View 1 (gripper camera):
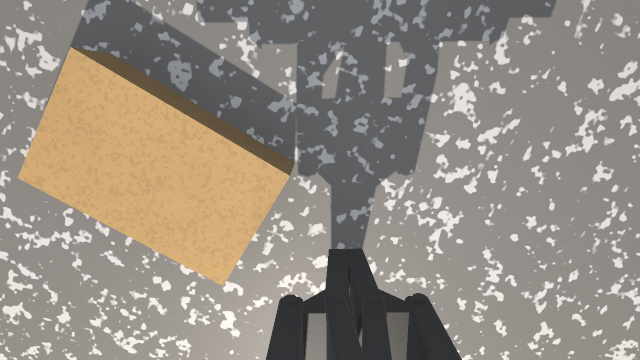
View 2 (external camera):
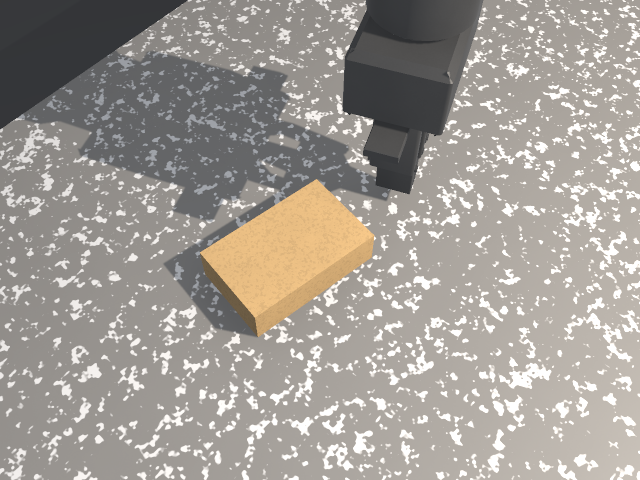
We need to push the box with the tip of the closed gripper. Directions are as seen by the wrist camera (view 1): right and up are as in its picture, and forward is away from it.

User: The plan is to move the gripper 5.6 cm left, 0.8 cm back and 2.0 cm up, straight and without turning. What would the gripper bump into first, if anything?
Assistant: The box

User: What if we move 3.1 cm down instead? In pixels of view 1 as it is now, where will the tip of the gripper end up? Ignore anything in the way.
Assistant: (345, 340)
